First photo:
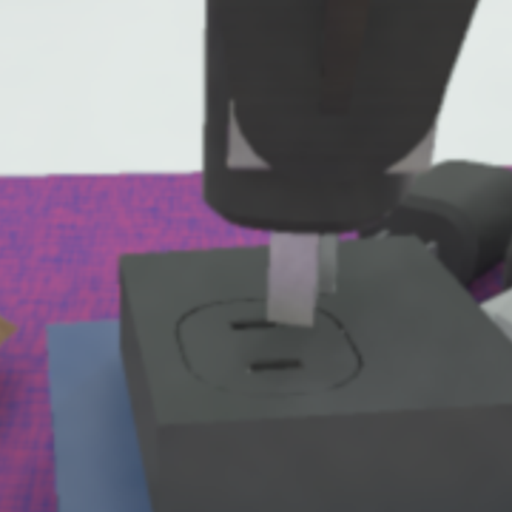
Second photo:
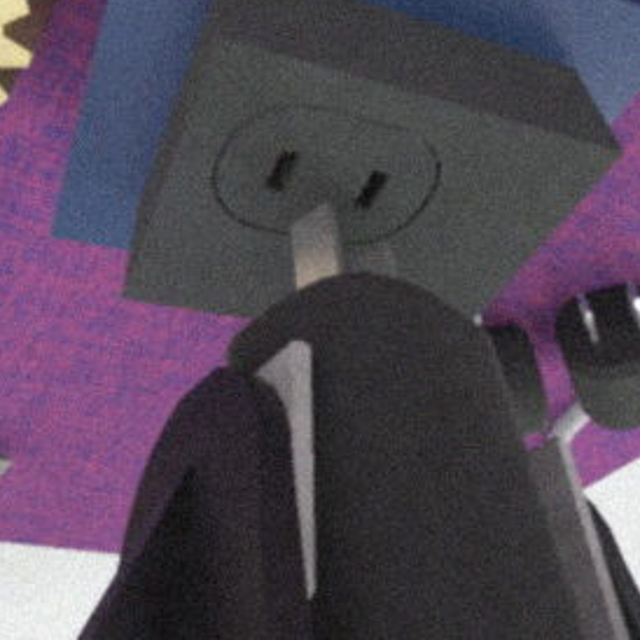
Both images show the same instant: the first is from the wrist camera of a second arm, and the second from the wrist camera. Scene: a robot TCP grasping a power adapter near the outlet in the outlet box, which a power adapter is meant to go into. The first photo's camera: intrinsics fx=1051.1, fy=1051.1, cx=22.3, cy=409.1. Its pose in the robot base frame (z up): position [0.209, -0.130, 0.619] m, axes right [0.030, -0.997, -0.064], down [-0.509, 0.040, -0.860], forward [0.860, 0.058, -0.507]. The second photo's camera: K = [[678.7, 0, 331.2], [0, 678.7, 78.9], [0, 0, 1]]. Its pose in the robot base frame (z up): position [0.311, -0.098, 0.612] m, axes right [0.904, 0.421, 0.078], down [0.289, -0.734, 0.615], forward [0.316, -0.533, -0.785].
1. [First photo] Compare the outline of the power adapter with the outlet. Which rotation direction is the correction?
Counterclockwise
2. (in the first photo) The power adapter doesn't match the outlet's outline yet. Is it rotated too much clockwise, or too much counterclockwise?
It's rotated too much clockwise.
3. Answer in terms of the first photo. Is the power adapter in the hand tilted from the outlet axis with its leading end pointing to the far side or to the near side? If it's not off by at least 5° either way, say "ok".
ok
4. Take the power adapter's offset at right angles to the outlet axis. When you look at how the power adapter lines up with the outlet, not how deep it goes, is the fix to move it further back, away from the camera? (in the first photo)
No
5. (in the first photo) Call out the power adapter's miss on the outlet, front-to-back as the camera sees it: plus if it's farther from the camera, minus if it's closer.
+5.8 mm
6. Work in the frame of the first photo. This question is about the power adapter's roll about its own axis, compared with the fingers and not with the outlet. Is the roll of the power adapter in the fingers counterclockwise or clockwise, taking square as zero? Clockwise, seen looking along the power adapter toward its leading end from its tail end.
clockwise
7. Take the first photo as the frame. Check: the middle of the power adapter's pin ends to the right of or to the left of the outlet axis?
right
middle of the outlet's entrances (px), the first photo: (265, 343)
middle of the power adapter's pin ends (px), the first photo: (301, 307)
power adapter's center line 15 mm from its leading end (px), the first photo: (308, 206)
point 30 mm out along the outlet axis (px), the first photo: (277, 134)
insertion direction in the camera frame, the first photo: [0.06, 0.86, 0.51]
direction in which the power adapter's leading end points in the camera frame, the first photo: [0.06, 0.89, 0.46]
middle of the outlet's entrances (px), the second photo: (327, 181)
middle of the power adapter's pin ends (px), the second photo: (341, 234)
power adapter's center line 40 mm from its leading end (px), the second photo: (402, 584)
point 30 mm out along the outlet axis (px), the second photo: (349, 403)
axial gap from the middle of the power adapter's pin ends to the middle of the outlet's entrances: 3.1 mm
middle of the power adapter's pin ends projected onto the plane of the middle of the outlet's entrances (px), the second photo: (339, 216)
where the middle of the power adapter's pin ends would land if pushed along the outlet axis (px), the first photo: (300, 327)
